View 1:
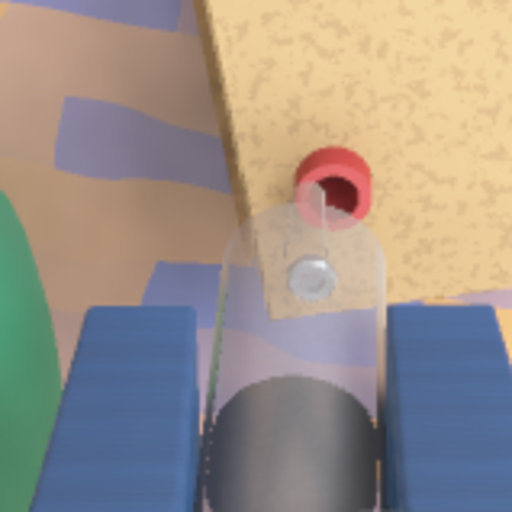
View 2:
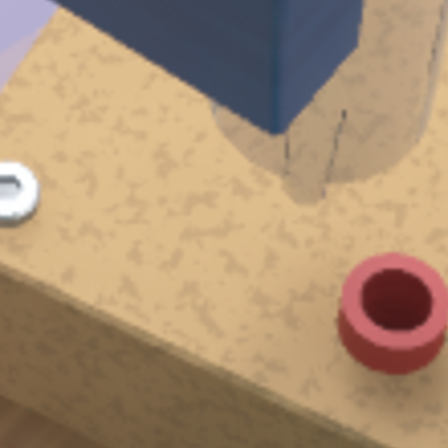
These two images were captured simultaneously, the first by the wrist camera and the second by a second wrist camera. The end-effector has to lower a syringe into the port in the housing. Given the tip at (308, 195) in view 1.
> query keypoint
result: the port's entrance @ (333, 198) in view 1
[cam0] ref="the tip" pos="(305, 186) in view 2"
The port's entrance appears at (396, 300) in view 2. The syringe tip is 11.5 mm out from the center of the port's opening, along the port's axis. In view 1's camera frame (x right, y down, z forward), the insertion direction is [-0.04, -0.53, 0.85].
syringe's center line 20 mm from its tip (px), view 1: (301, 317)
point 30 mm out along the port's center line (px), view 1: (340, 368)
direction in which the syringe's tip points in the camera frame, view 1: [0.01, -0.56, 0.83]
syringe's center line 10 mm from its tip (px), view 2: (316, 110)
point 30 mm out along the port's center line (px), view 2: (443, 55)
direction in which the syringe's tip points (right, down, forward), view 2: [0.00, 0.62, 0.79]
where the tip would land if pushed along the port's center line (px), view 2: (293, 273)
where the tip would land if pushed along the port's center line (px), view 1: (307, 137)

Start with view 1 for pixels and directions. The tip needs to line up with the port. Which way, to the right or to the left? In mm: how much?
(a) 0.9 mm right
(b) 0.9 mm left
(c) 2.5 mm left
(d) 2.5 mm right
d

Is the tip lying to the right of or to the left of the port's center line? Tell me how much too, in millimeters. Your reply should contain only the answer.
2.5 mm left

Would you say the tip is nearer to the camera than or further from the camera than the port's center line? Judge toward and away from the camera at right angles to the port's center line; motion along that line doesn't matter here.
nearer

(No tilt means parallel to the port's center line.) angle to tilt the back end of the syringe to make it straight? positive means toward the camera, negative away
+2°

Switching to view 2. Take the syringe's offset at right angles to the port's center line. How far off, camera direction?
0.7 mm too far from the camera.

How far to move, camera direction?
0.7 mm toward the camera.
